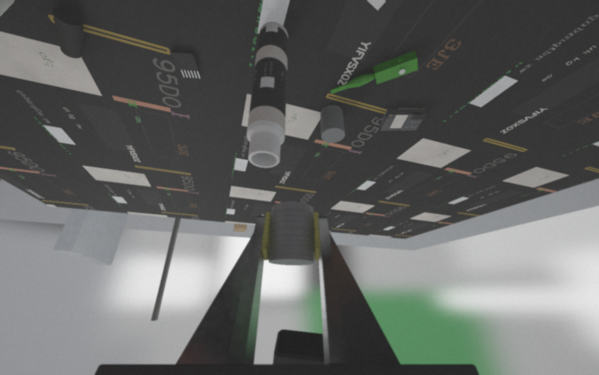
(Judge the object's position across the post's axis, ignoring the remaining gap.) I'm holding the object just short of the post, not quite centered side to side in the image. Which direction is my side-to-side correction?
Leftward.
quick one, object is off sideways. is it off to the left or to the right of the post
to the right
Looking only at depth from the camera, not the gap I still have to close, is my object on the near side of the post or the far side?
It's on the far side.
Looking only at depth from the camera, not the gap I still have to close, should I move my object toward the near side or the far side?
Toward the near side.
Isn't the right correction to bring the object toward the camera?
Yes
